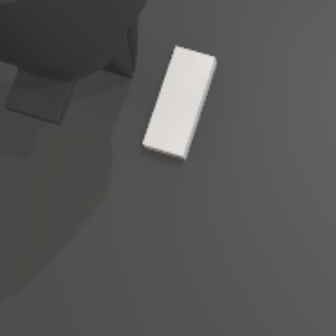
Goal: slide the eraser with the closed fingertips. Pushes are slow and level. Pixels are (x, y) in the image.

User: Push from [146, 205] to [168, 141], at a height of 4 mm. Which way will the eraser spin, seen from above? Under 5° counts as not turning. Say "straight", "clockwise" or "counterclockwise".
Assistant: straight
